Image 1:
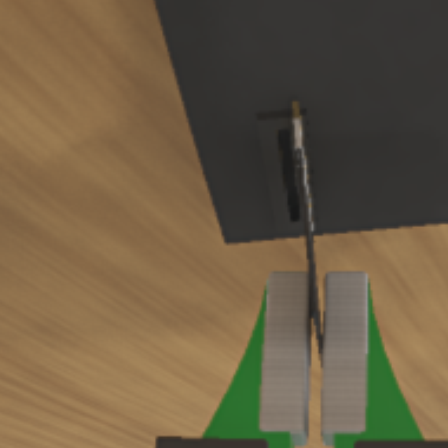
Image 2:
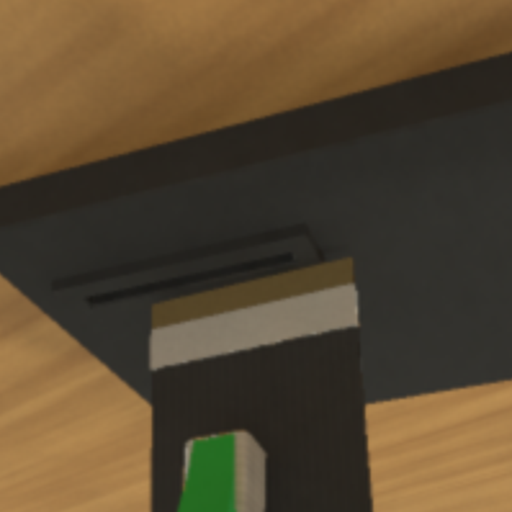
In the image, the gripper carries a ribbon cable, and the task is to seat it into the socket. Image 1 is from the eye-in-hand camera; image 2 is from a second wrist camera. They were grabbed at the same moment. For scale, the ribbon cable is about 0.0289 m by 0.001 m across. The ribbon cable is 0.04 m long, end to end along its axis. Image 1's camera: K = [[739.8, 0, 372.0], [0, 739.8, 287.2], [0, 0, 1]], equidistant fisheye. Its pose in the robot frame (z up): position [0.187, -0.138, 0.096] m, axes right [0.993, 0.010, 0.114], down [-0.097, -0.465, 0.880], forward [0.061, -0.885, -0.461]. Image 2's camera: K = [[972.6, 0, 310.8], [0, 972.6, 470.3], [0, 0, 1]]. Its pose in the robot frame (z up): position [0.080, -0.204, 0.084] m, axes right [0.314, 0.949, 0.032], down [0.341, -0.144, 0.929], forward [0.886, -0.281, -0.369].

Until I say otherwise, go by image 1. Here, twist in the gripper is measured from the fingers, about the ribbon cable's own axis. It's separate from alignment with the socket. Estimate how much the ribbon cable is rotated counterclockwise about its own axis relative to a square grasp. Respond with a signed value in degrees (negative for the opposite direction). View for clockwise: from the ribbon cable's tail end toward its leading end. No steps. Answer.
0
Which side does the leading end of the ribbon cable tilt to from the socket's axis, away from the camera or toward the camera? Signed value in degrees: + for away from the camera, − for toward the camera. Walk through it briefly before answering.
Leading end at (302, 155)
30 mm back along its center line: (315, 299)
If it were straight, that would be at (314, 301)
The difference has a component of 1.8 px toward the camera
At about 2.8 px/mm, that's 1.8 / 2.8 = 0.6 mm
Its tail end leans asin(0.6 / 30) = 1° that way, so its leading end points away from the camera
Final answer: 1
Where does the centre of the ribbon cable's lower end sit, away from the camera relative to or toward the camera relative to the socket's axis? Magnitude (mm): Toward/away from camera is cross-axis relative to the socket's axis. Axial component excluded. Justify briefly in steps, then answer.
Image 1: leading end at (302, 155), socket at (289, 180)
Image 2: leading end at (249, 283), socket at (187, 281)
Let g be the gap along the axis, d the offset away from image 1's camera, and s the offset to the right in image 1
s ≈ 2.6 mm
In image 1 it looks -4.4 mm out along the axis: 0.81 g + 0.59 d - 0.01 s = -4.4
In image 2 it looks 8.3 mm across the axis (right is positive): -0.92 d + 0.4 s = 8.3
Solving: g = 0.3 mm, d = -7.9 mm
Final answer: 7.9 mm toward
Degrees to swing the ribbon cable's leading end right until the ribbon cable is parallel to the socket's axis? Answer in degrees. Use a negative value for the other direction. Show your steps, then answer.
Leading end at (302, 155)
30 mm back along its center line: (315, 299)
If it were straight, that would be at (314, 301)
The difference has a component of 1.5 px right
At about 6.18 px/mm, that's 1.5 / 6.18 = 0.2 mm
Its tail end leans asin(0.2 / 30) = 0° that way
Final answer: 0
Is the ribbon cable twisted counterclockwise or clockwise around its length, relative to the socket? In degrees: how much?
1° counterclockwise
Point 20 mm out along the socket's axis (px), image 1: (296, 270)
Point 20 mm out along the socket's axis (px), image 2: (185, 416)
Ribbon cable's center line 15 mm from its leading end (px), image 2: (253, 383)
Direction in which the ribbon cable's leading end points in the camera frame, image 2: [-0.05, -0.93, 0.37]
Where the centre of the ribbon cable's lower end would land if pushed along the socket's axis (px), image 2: (249, 280)
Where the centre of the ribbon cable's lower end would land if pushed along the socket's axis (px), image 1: (301, 153)
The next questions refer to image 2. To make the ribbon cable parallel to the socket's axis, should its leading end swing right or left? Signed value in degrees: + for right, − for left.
1
